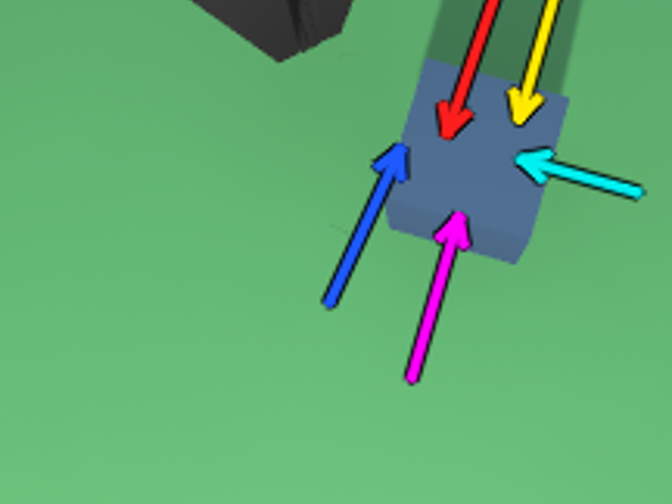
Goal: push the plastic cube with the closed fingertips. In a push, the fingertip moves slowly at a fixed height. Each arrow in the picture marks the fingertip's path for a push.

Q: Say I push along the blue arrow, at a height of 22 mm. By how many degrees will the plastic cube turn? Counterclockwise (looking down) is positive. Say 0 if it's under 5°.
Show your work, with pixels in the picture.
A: The push goes from (329, 302) to (400, 149).
In the picture, it goes mostly up.
The center of mass is at (473, 167). Projected to the push's height, it's at (475, 156).
The push's line passes left of the center of mass.
Pushing up, left of the center of mass, turns it clockwise.
Answer: -42
